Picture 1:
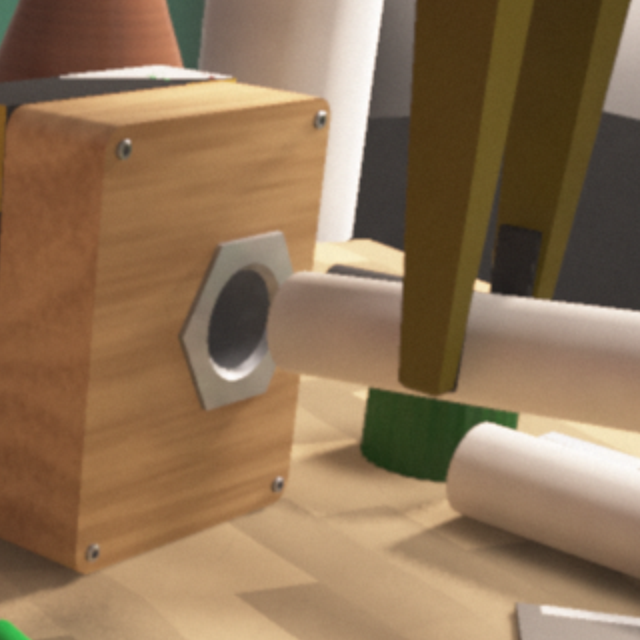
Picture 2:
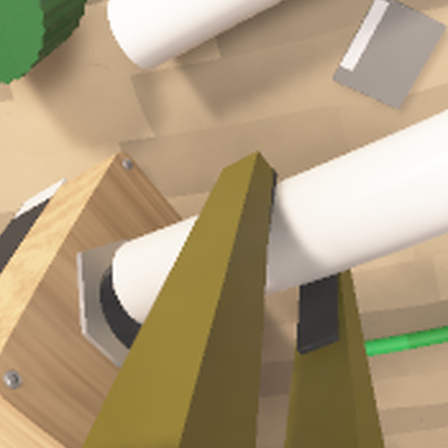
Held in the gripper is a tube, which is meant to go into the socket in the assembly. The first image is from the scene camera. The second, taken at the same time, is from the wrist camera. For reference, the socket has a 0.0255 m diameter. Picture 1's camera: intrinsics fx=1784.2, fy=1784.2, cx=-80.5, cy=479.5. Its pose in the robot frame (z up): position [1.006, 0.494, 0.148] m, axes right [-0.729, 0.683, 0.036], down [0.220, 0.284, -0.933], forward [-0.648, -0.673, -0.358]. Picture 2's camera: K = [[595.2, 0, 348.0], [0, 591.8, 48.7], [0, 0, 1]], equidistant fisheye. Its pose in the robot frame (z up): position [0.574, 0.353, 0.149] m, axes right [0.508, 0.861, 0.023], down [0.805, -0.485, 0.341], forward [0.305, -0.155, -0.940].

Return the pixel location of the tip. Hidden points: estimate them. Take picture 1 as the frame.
[298, 322]
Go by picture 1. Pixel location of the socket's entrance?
[244, 321]
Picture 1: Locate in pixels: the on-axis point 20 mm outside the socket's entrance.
[311, 340]
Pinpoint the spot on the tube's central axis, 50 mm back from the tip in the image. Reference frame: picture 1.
[479, 349]
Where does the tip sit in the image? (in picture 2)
[145, 283]
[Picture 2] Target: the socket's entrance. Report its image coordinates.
[135, 308]
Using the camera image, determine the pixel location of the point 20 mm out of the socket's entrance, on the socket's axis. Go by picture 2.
[186, 287]
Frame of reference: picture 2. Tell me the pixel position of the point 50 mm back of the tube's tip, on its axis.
[294, 232]
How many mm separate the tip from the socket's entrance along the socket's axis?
10.8 mm
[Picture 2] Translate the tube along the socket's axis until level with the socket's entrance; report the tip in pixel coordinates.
[118, 294]
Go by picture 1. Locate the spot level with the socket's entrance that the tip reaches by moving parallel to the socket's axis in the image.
[263, 312]
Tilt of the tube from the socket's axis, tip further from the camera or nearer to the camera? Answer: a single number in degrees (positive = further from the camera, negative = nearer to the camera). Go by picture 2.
5
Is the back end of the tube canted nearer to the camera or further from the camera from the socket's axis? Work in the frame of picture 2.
nearer
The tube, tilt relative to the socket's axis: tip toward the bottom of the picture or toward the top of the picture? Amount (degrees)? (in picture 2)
up, 4°
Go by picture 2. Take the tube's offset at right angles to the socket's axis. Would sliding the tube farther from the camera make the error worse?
No
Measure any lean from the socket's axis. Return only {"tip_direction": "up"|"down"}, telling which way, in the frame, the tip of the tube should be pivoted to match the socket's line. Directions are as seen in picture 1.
{"tip_direction": "up"}
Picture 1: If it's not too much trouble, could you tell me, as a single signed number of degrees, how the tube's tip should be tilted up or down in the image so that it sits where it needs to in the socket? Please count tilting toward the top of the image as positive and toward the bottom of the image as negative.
+6°
